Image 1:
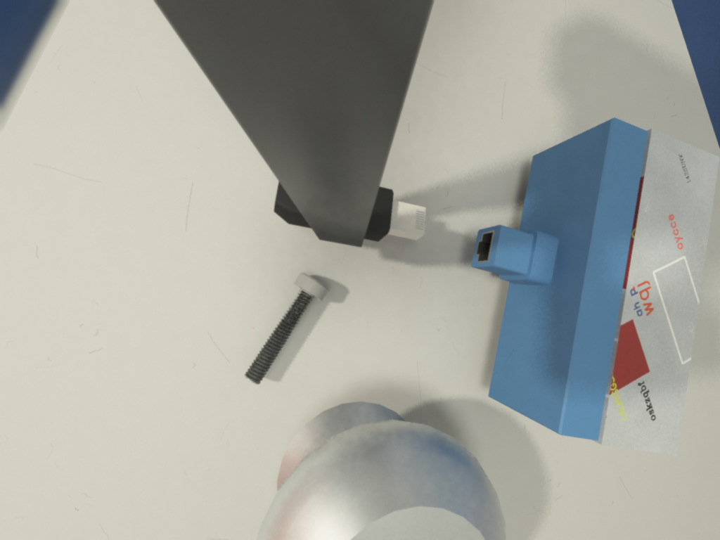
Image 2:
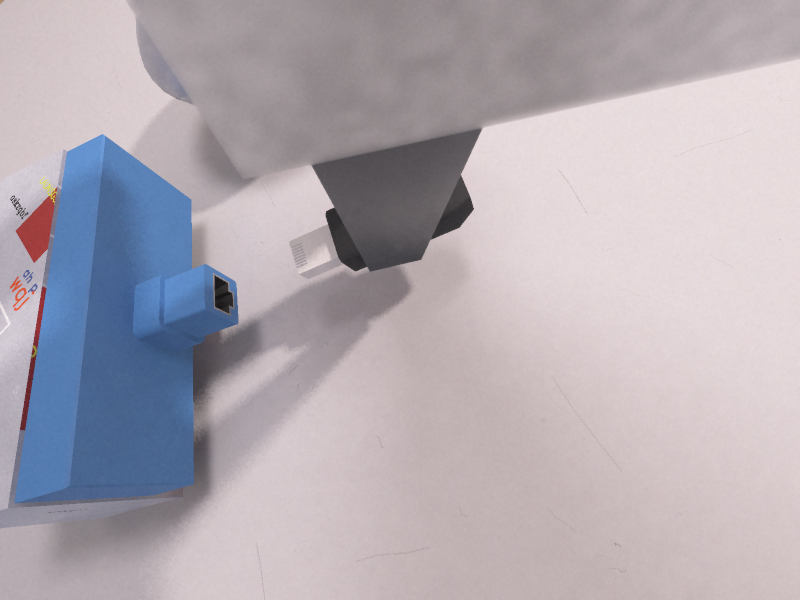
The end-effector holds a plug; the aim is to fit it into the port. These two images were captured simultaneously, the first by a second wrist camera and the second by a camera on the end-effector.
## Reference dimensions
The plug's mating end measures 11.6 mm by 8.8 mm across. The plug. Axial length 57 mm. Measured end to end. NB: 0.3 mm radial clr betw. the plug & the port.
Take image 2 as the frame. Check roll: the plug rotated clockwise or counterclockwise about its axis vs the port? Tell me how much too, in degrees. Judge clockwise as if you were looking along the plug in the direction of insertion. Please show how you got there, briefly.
Across its tip, its midline runs from [293, 244] to [302, 277]
Matched to the port, that would run from [295, 246] to [301, 276]
So it's rolled about 10° counterclockwise
So: 10° counterclockwise
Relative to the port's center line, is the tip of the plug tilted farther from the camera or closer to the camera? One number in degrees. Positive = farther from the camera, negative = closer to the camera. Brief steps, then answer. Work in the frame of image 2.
If it were straight, the plug would be seen about 67° from end-on
It's seen about 69° from end-on
Its rear end leans 69 - 67 = 2° farther from the camera, so its tip points closer to the camera
So: -2
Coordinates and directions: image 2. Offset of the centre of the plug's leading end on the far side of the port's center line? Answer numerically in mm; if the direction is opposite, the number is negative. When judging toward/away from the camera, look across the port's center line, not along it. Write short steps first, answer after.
Image 2: tip at [298, 260], port at [221, 294]
Image 1: tip at [421, 224], port at [485, 246]
Let g be the gap along the axis, d the offset away from image 2's camera, and s the offset downward in image 2
s ≈ -1.6 mm
In image 2 it looks 25.1 mm out along the axis: 0.84 g + 0.54 d = 25.1
In image 1 it looks -1.8 mm across the axis (down is positive): 0.75 d - 0.66 s = -1.8
Solving: g = 32.3 mm, d = -3.8 mm
So: -3.8
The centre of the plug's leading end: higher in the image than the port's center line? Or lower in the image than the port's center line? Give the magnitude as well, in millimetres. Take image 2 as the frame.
1.6 mm higher
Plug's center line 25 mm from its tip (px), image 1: [361, 211]
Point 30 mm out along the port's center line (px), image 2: [298, 266]
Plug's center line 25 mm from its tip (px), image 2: [368, 229]
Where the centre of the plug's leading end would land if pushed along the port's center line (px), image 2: [213, 292]
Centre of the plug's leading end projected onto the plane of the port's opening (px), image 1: [491, 244]
